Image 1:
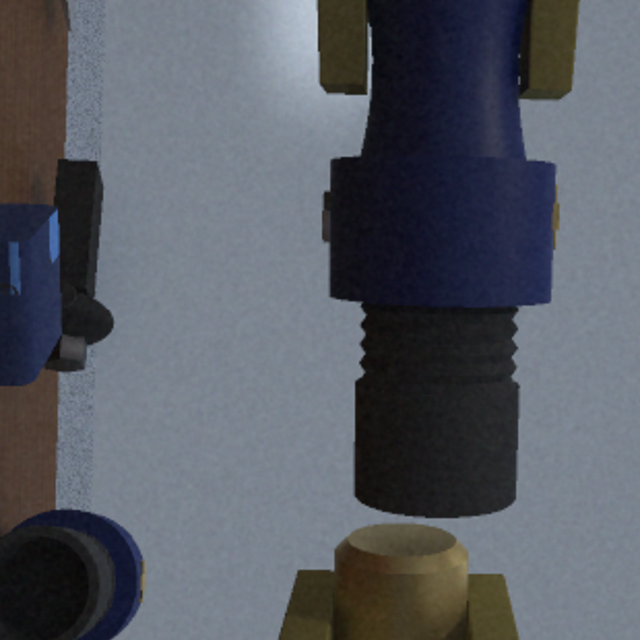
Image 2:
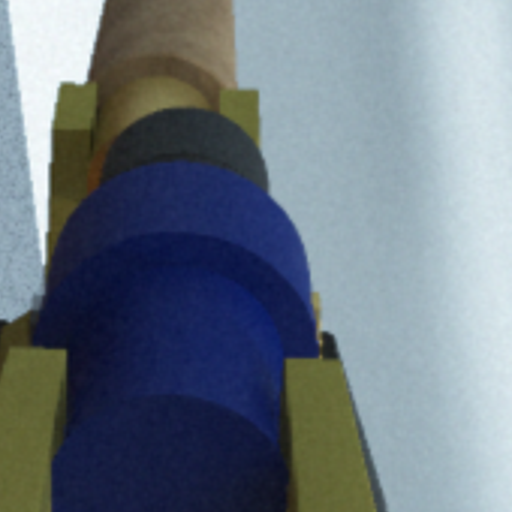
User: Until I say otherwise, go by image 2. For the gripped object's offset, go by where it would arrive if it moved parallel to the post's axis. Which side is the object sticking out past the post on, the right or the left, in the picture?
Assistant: right
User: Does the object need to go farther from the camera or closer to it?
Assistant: Farther from the camera, by 4.2 mm.
